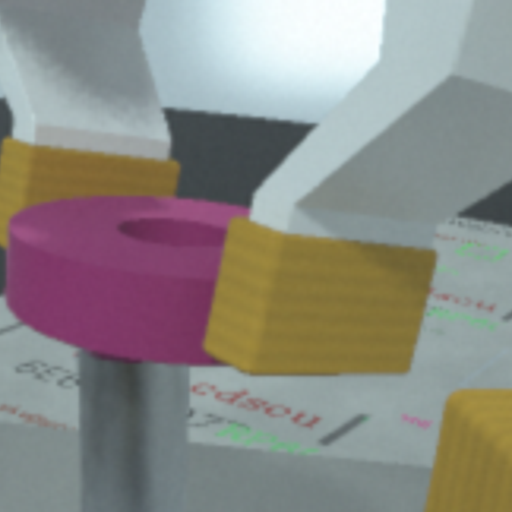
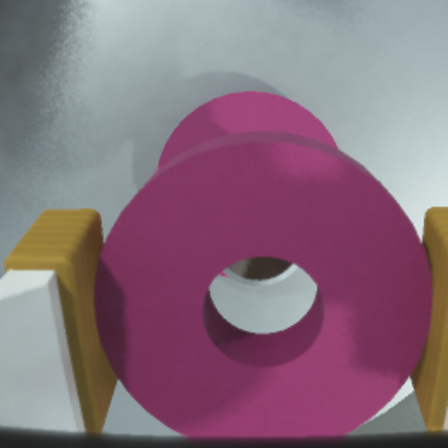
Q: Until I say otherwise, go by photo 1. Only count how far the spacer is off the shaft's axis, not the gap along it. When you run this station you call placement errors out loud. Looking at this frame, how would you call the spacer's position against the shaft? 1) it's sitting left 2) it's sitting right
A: 2
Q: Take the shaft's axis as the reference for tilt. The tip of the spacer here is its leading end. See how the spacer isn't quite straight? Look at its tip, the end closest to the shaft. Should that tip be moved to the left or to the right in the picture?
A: Right
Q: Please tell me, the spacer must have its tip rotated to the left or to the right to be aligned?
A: To the right.
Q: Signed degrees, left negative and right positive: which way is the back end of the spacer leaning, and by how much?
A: +5°
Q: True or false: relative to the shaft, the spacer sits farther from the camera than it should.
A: True
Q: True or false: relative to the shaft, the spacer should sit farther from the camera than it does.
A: False
